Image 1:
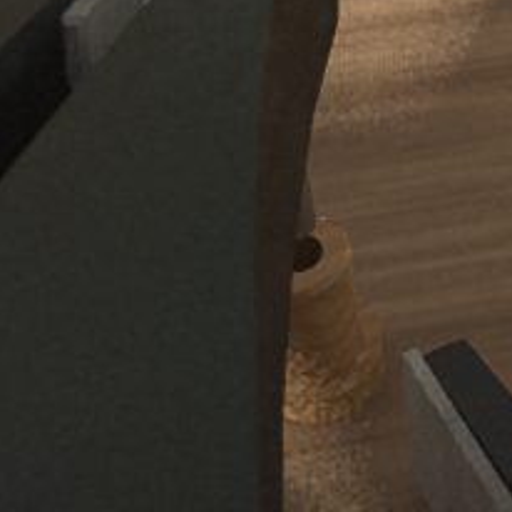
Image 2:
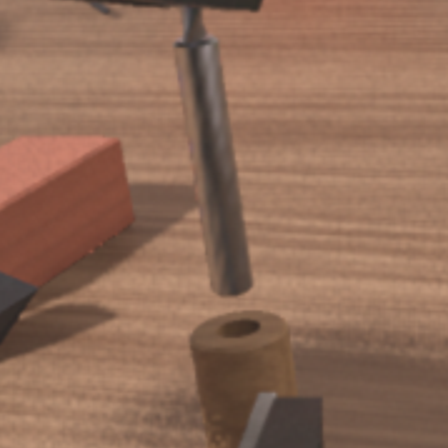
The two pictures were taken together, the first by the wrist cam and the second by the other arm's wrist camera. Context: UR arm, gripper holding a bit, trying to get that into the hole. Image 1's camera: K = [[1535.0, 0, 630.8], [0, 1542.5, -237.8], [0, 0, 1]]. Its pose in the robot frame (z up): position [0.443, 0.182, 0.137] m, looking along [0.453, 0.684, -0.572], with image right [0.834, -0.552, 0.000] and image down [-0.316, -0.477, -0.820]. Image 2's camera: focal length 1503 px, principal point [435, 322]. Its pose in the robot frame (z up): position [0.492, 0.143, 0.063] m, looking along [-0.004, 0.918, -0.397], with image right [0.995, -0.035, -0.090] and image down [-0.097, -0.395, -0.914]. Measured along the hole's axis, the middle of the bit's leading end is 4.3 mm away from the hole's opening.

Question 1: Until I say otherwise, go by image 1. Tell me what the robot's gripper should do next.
It's lined up and straight, so slide it straight in.
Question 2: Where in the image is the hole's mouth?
[300, 253]
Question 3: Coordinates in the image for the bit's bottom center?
[295, 225]
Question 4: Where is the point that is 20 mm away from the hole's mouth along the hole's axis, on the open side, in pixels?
[275, 122]
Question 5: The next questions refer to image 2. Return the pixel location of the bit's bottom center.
[233, 290]
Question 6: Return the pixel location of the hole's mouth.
[238, 328]
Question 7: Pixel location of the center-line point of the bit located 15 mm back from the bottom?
[211, 150]
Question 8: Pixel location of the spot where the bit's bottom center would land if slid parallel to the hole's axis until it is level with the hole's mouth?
[239, 328]
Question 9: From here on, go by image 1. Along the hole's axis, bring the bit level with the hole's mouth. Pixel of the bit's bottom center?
[300, 252]
